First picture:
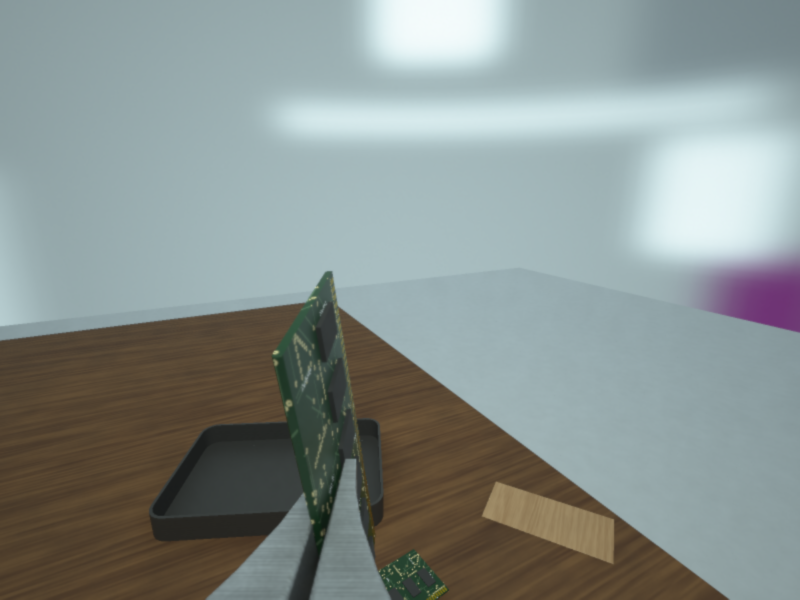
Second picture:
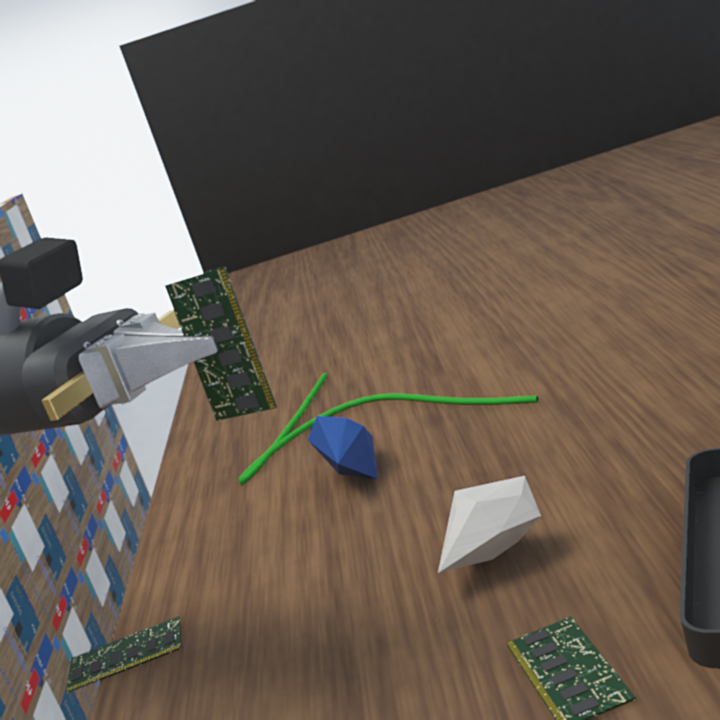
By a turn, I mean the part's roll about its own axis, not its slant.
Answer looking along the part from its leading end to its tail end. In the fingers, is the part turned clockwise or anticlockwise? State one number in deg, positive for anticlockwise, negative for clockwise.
-6
